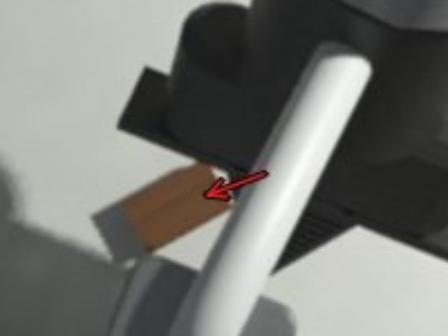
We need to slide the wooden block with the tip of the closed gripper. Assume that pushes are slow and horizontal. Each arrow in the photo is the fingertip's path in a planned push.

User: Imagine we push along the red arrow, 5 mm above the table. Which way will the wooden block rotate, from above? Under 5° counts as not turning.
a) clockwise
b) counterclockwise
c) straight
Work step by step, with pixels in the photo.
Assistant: The push goes from (265, 173) to (207, 195).
In the photo, it goes mostly left.
The center of mass is at (177, 206).
The push's line passes through the center of mass.
Pushing left, through the center of mass, slides it with almost no turn.
Answer: c
